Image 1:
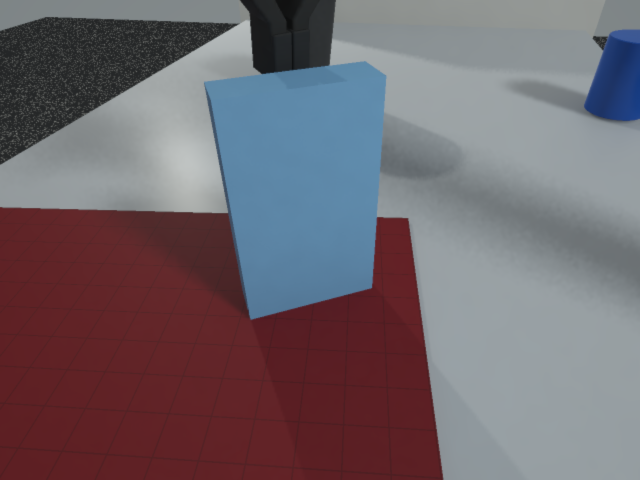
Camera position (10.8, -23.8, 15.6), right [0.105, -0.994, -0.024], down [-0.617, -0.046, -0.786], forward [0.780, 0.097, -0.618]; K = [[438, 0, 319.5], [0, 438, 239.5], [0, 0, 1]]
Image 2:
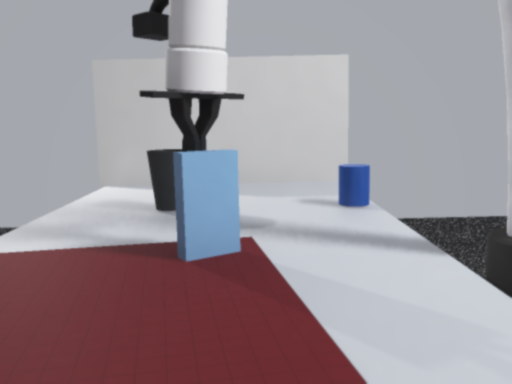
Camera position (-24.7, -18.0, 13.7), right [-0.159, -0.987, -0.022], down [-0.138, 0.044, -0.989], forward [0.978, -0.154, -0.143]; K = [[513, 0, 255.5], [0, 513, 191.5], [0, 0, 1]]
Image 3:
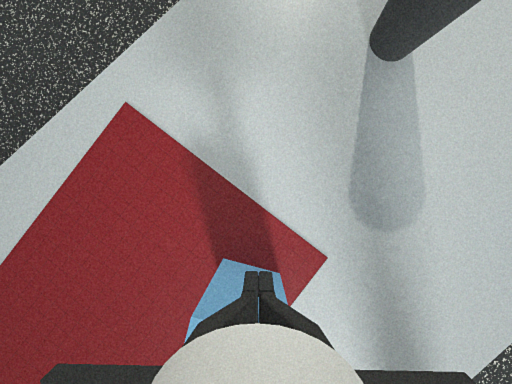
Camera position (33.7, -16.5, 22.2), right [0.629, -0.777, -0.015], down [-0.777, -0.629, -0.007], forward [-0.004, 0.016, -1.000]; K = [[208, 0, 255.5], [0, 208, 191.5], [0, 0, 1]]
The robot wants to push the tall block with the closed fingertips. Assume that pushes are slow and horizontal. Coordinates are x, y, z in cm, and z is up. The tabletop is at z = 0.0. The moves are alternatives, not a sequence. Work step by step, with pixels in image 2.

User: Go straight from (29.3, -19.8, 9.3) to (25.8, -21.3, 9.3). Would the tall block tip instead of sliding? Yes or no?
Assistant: Center of mass: (207, 203)
Path: (191, 161) to (209, 164)
The push is 9.3 cm up, and the edge of the base is 1.0 cm past the center of mass.
Tipping takes table friction over about 0.1, and most tables have more.
Answer: Yes

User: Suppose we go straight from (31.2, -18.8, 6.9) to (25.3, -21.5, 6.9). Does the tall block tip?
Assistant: Center of mass: (207, 203)
Path: (183, 182) to (212, 188)
The push is 6.9 cm up, and the edge of the base is 1.0 cm past the center of mass.
Tipping takes table friction over about 0.1, and most tables have more.
Answer: Yes.
